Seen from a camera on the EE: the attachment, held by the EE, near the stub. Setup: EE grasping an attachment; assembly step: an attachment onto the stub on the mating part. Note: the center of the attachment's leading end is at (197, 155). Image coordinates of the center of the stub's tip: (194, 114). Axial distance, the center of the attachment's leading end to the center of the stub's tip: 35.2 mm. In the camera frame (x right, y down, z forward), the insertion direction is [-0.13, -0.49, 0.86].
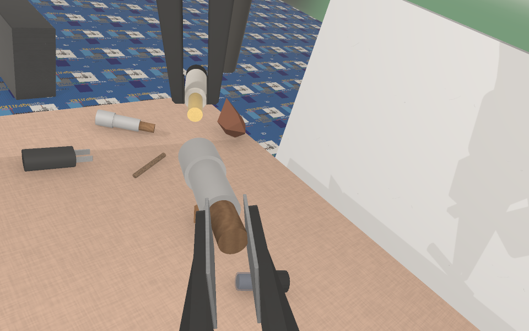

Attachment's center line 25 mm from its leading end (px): (208, 180)
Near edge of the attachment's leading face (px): (198, 137)
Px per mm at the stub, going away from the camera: 1.7
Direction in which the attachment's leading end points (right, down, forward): [-0.32, -0.46, 0.83]
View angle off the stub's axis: 22.4°
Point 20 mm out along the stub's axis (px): (194, 129)
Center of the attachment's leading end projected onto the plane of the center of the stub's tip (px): (198, 125)
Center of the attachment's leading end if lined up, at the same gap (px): (193, 142)

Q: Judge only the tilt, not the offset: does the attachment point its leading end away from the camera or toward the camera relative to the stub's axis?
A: Away

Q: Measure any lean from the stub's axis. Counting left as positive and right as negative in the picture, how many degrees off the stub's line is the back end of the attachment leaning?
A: -10.9°

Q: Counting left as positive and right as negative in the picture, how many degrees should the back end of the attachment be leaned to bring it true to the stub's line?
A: 10.9°

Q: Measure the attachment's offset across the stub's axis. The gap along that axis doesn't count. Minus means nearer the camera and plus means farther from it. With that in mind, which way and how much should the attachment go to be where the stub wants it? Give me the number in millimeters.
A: -6.7 mm

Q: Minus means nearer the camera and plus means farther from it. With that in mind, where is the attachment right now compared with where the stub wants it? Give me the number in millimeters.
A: +6.7 mm
